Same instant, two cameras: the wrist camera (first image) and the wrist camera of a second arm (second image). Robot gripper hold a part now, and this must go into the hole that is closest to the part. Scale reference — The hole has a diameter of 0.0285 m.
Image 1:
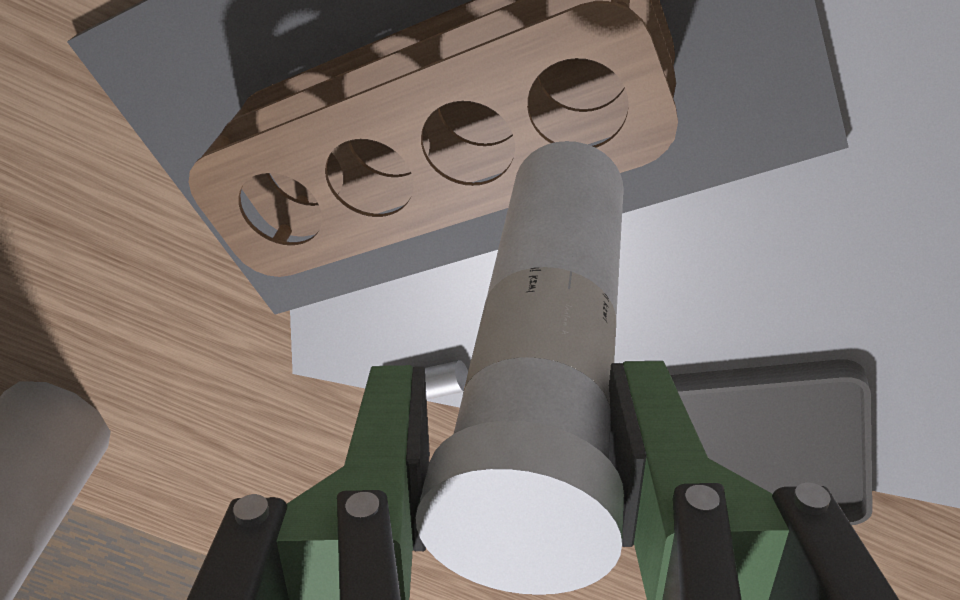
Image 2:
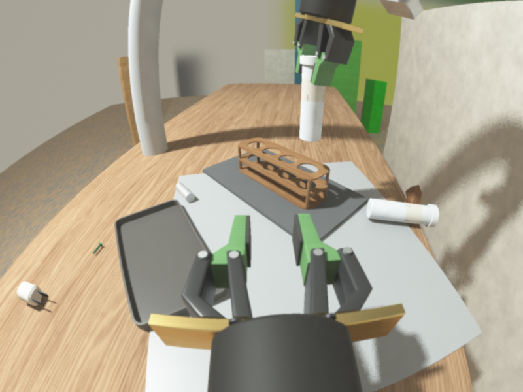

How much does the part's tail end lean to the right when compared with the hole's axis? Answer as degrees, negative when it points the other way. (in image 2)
0

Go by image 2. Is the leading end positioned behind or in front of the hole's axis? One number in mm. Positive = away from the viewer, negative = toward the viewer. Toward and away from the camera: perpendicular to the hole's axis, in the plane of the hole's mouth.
-0.9
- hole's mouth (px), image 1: (577, 106)
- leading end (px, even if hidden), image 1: (568, 187)
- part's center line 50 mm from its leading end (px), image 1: (548, 320)
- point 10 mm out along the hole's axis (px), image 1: (574, 123)
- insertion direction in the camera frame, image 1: [0.16, -0.63, 0.76]
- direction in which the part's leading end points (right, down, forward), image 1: [0.16, -0.63, 0.76]
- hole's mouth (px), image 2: (307, 167)
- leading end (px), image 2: (310, 138)
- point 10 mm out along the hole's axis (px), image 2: (308, 161)
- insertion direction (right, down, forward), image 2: [0.02, 0.82, 0.57]
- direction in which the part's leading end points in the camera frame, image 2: [0.02, 0.82, 0.57]
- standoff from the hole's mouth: 42.5 mm
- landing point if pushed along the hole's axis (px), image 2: (307, 168)
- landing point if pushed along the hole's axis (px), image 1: (580, 107)

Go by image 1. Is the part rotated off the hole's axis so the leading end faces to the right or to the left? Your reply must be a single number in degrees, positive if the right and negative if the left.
0
